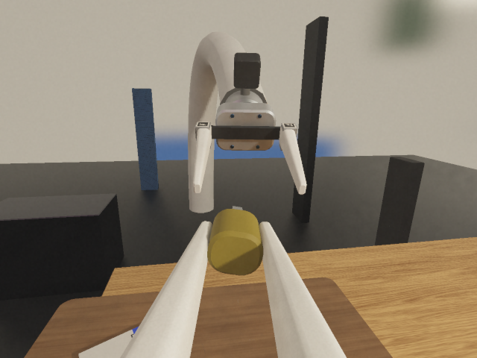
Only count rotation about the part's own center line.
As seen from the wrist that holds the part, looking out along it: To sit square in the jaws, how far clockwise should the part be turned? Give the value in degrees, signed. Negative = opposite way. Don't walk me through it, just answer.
-9

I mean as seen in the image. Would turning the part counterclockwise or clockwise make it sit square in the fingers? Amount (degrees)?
Counterclockwise, 9 deg
